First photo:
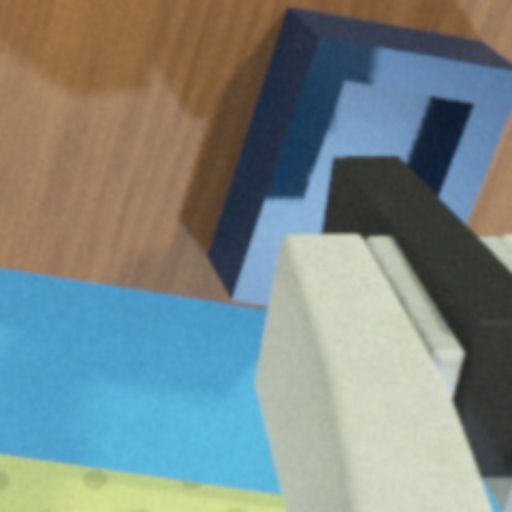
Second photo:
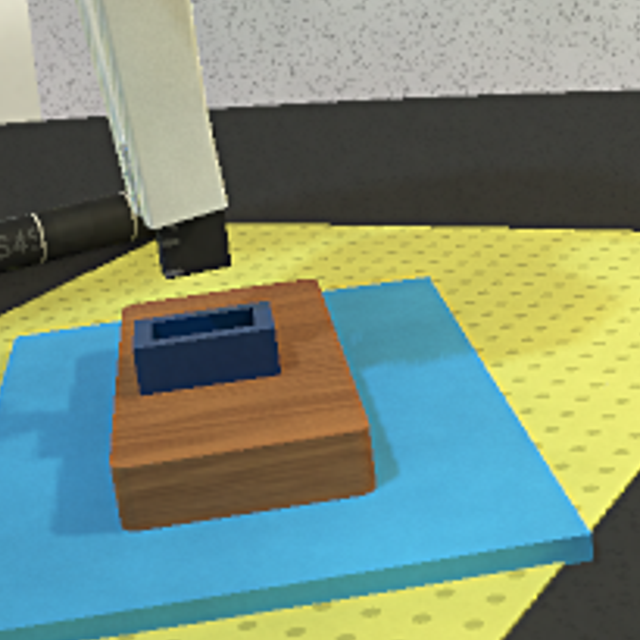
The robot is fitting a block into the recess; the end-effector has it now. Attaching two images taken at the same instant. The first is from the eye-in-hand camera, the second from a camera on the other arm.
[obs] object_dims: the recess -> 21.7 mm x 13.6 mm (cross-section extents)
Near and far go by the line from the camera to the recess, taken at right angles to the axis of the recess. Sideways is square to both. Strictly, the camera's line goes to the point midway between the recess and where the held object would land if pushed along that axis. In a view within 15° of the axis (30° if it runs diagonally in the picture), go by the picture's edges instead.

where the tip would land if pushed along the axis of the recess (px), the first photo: [318, 180]
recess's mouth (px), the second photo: [202, 324]
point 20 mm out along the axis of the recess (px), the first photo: [456, 284]
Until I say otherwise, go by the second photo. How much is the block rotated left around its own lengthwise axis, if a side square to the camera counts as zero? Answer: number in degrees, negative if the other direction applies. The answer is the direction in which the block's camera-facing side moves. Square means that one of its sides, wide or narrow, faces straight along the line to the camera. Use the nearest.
-9.5
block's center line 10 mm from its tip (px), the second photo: [190, 224]
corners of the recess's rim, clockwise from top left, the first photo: [345, 80], [475, 103], [401, 293], [278, 273]
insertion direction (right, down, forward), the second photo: [0.04, 0.93, 0.37]
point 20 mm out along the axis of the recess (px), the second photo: [190, 230]
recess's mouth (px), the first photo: [374, 190]
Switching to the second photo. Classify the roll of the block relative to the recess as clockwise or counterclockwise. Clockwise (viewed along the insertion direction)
counterclockwise
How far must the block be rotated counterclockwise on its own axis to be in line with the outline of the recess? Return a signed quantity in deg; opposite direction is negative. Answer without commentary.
-10.6
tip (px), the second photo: [196, 270]
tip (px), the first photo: [352, 223]
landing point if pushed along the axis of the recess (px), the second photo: [202, 316]
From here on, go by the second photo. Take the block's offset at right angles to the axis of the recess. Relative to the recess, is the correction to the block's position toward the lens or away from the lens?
Toward the lens
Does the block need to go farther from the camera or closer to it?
Closer to the camera, by 6.1 mm.
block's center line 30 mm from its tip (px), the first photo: [498, 399]
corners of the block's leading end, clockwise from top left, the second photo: [161, 273], [225, 260], [232, 267], [166, 280]
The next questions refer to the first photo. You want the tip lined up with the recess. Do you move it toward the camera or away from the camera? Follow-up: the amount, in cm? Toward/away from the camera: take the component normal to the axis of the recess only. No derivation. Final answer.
away, 0.49 cm
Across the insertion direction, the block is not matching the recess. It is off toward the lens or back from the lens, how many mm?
Toward the lens, 4.9 mm.
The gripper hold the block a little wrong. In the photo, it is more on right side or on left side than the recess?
Left side
